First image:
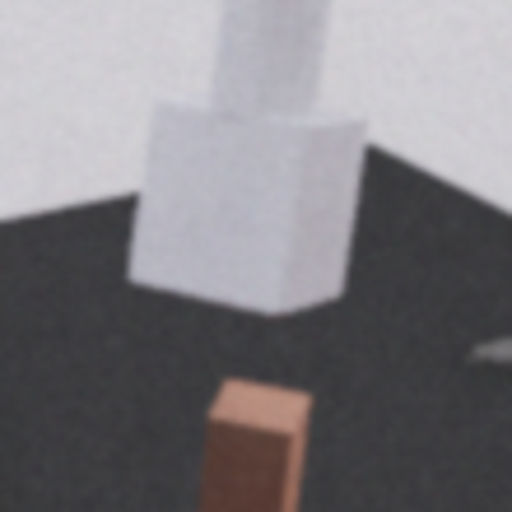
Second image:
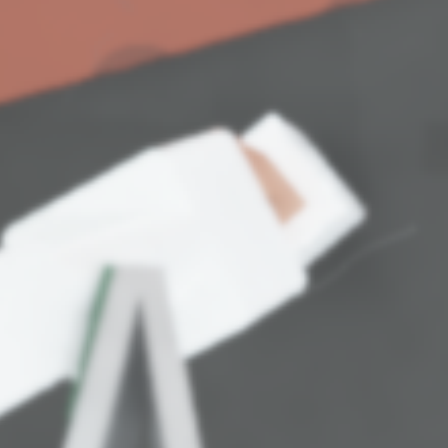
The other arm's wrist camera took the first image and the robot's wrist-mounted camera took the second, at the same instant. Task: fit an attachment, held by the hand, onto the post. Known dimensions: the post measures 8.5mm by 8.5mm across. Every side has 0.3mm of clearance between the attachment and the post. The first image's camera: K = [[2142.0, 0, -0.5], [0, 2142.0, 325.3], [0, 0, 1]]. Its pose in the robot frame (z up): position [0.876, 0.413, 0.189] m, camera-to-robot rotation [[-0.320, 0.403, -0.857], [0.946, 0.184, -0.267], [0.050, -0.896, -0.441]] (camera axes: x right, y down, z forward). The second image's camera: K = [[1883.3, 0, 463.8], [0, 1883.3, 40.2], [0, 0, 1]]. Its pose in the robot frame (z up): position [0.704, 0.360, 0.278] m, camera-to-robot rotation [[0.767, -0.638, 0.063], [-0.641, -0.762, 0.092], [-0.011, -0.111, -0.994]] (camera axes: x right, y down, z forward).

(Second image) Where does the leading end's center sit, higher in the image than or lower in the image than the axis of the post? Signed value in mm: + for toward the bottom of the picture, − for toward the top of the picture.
6
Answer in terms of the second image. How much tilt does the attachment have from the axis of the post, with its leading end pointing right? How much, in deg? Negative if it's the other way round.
10
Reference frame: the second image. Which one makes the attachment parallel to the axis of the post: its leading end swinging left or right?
Left
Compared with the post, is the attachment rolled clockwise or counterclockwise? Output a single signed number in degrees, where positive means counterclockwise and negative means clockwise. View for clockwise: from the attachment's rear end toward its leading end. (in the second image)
-12
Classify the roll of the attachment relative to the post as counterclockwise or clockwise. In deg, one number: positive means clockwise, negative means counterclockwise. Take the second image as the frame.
12
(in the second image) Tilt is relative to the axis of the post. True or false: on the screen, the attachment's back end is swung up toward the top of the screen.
False
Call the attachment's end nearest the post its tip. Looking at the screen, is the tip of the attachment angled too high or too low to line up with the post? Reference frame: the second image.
Too high
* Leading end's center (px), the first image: [235, 288]
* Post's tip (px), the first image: [259, 406]
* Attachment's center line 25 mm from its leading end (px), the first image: [272, 39]
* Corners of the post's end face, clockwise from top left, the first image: [228, 380], [309, 396], [292, 433], [208, 416]
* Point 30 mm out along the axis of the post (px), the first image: [293, 125]
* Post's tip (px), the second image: [210, 189]
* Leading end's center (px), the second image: [194, 244]
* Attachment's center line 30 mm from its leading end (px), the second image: [69, 303]
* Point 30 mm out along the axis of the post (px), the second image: [159, 177]
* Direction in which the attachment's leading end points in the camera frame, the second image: [0.19, -0.05, 0.98]
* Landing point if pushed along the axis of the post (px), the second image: [210, 244]
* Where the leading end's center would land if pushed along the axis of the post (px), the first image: [225, 383]
